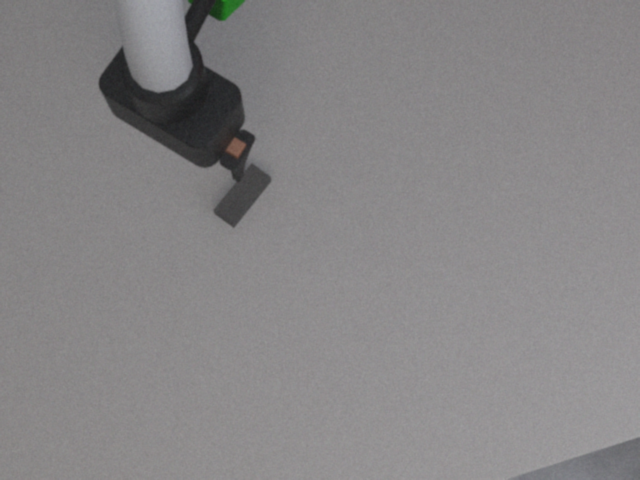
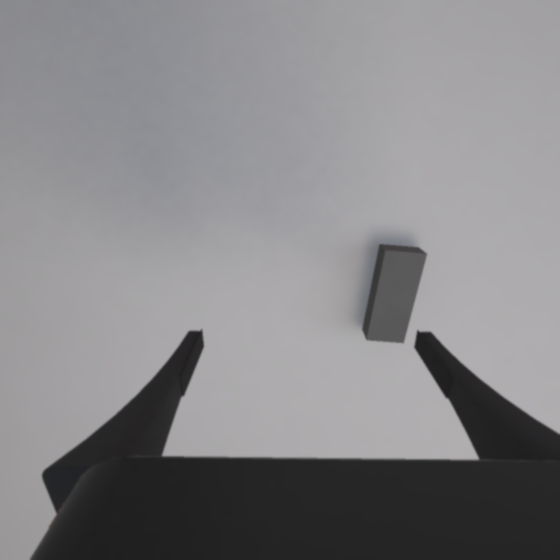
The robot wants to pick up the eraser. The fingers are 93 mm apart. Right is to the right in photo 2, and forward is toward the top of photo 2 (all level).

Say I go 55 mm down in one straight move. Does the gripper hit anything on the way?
Yes.
